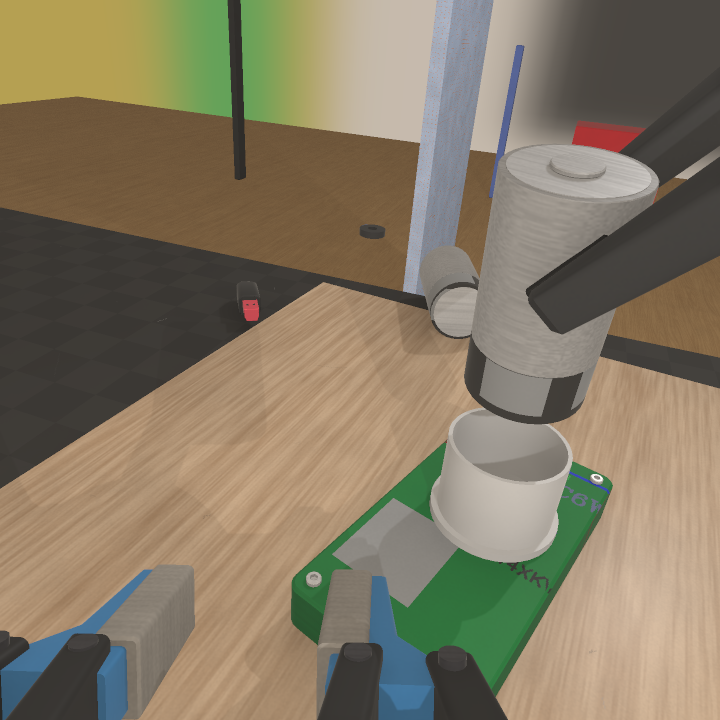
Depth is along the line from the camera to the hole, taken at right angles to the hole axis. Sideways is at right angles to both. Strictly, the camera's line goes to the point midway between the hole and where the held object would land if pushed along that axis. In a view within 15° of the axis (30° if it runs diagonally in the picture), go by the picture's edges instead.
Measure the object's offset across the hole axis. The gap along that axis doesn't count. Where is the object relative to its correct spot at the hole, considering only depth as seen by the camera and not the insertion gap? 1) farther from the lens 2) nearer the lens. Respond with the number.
1
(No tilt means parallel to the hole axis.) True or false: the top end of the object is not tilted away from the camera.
True
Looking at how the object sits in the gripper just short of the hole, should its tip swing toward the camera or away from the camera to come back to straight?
Its tip should swing 10° toward the camera.
